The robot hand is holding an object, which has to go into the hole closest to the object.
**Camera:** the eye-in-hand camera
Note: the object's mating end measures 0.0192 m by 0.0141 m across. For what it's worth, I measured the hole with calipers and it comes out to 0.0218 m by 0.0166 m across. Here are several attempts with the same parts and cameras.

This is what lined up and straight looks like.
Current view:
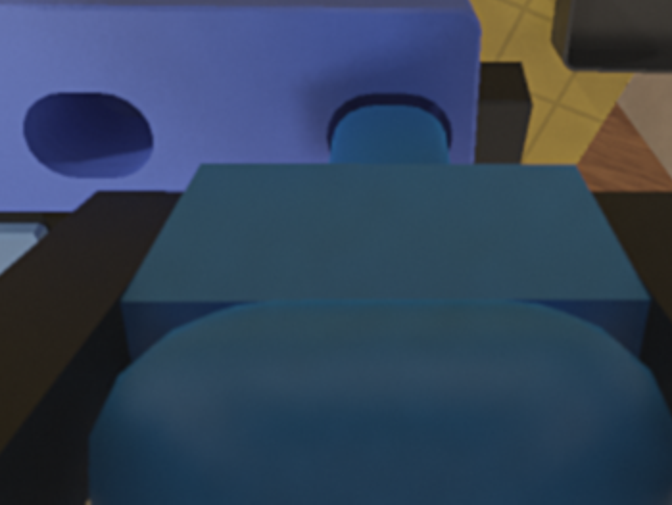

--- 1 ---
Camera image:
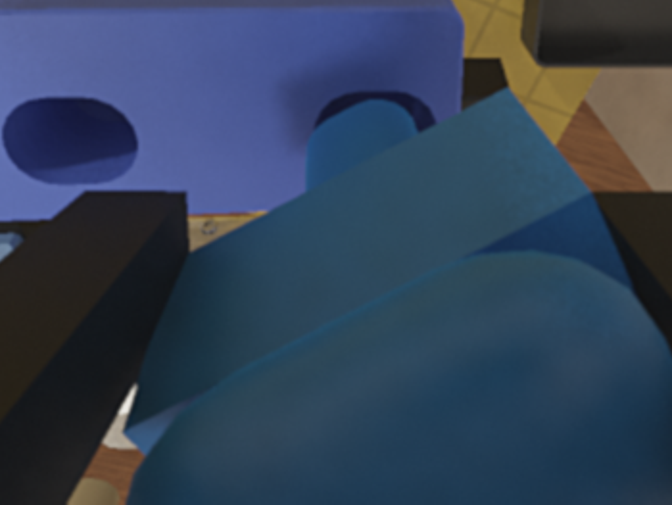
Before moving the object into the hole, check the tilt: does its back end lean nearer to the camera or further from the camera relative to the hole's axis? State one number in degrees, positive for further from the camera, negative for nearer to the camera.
0

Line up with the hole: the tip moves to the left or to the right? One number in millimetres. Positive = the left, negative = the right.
-2.6

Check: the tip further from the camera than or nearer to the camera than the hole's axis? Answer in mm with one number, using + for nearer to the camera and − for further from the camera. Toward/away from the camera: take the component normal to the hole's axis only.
0.4

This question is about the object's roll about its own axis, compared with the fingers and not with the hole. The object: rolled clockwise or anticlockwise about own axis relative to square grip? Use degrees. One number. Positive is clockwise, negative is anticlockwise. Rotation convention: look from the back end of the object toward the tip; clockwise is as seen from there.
-27

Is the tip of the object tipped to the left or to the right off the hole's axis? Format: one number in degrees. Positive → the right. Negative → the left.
-4

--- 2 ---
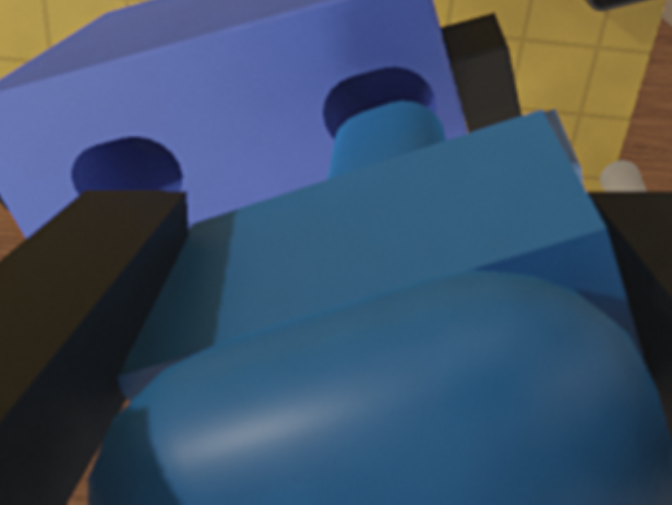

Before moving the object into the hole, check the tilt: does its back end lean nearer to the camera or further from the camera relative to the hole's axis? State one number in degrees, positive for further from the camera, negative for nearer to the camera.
0

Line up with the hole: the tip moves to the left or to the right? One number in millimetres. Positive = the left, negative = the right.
1.9

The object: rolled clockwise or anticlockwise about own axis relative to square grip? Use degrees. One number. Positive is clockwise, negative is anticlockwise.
-21

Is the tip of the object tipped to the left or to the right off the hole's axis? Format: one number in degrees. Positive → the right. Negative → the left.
0

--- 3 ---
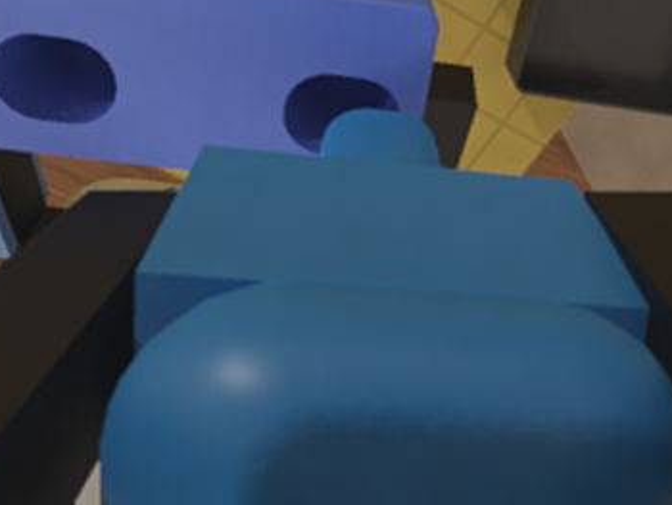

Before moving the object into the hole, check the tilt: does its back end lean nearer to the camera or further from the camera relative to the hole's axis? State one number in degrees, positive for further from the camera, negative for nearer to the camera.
-1

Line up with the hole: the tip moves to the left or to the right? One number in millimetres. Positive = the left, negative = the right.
6.8

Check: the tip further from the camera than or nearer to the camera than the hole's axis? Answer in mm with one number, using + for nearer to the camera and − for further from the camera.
-0.3

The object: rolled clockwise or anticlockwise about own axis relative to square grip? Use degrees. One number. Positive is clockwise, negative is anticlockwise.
8

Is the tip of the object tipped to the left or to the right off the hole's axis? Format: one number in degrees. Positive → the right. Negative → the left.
-2
